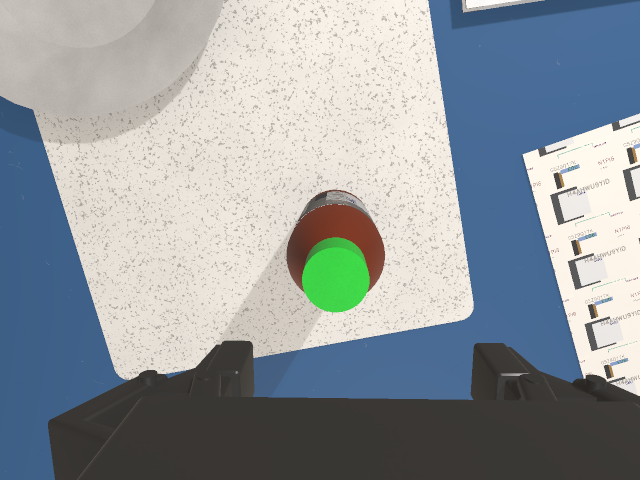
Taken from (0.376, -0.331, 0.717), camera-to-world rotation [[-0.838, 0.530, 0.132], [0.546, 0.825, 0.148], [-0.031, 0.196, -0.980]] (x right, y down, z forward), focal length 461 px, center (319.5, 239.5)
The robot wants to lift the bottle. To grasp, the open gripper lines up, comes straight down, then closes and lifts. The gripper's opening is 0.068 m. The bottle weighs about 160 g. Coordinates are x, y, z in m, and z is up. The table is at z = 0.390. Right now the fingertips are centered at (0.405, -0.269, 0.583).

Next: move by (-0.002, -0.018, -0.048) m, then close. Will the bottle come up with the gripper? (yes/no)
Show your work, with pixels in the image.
Open fingertips: (253, 275) and (420, 276)
Their height above the table: 0.145 m
Way in: clear.
Between the pads: nothing. They close 0.003 m short of it.
Answer: no

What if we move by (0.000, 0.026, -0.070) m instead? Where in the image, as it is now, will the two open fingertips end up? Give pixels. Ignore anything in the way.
(310, 341) and (455, 342)

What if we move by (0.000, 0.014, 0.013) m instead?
(273, 426) and (509, 429)

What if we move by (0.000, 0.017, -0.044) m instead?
(296, 351) and (461, 352)

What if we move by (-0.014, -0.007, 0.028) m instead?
(265, 370) and (542, 373)
